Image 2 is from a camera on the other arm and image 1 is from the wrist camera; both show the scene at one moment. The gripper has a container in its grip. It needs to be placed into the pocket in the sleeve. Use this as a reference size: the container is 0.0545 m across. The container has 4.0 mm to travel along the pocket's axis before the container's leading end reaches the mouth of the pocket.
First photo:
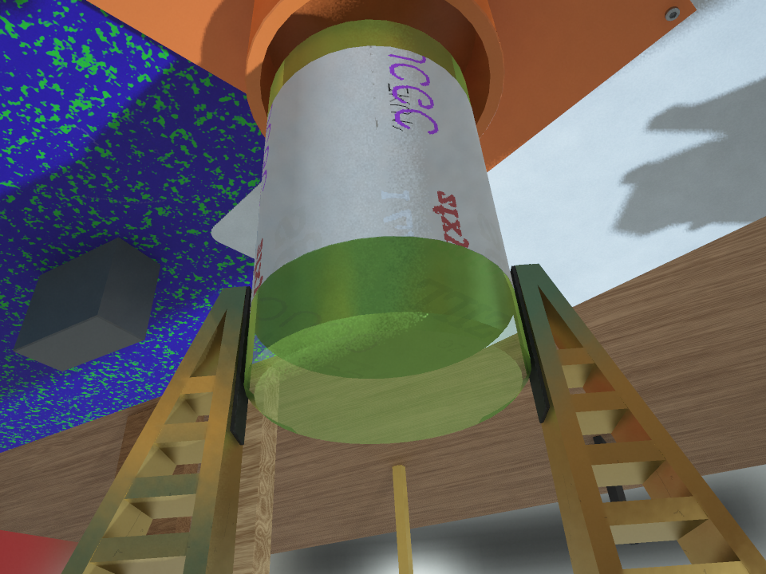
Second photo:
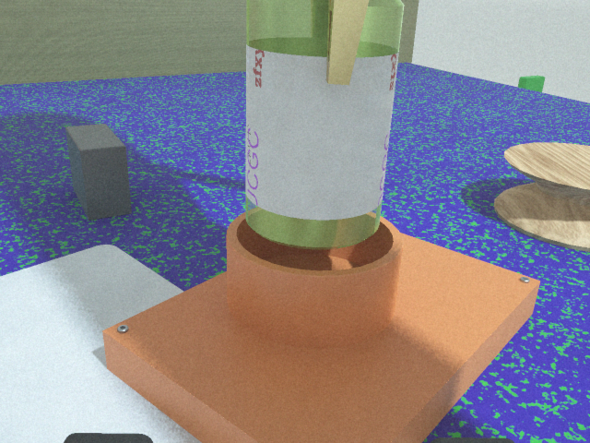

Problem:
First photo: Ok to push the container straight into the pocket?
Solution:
Yes. It's lined up and straight, so guide it straight in.
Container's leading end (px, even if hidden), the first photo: x=368, y=109
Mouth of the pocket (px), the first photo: x=376, y=96
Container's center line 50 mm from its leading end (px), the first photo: x=378, y=249
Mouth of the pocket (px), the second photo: x=314, y=232
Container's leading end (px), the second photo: x=312, y=221
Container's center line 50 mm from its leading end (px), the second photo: x=319, y=99
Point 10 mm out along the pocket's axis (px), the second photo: x=316, y=210
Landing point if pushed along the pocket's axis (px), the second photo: x=311, y=230
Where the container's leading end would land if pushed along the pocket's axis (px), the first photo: x=368, y=100

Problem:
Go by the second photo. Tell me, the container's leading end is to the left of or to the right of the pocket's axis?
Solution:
Left

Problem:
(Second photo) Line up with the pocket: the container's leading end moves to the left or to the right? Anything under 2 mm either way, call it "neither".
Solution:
neither
